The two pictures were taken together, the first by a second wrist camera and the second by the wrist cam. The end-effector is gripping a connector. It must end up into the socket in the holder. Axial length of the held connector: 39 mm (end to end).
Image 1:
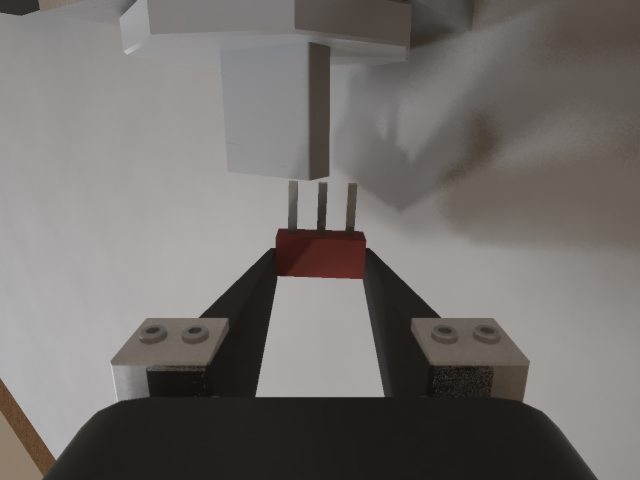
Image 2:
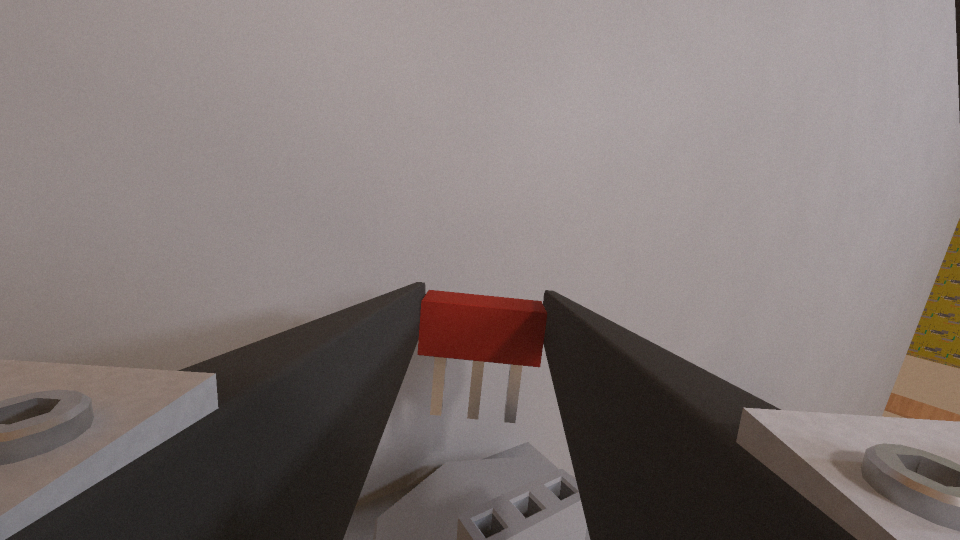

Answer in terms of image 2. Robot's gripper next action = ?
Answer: Tilt the connector's tail end 2 deg left, pivoting on its leading end. Twist it 34 deg counterclockwise, as seen from its tail end. Move the connector 17.7 mm right and 26.3 mm to the near side. Then push it straight in.
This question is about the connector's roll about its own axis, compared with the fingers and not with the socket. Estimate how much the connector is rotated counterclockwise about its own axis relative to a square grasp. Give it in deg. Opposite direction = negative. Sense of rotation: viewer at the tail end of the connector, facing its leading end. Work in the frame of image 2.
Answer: 0
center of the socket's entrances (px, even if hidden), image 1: (276, 173)
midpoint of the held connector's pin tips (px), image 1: (323, 182)
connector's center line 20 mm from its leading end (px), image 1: (321, 229)
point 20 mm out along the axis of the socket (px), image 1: (278, 230)
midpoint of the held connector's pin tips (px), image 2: (472, 415)
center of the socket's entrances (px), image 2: (527, 504)
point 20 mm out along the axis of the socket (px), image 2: (534, 435)
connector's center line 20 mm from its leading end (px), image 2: (478, 358)
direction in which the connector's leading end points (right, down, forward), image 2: [-0.10, 0.98, 0.18]
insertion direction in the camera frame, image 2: [-0.06, 0.98, 0.19]
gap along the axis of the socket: 7.4 mm
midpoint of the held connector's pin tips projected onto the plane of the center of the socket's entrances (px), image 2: (471, 436)
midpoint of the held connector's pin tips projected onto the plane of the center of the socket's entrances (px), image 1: (323, 164)
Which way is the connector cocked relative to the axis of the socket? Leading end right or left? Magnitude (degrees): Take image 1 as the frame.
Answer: 2 deg right
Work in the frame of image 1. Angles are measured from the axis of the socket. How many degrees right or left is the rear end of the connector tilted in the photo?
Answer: 2° left.
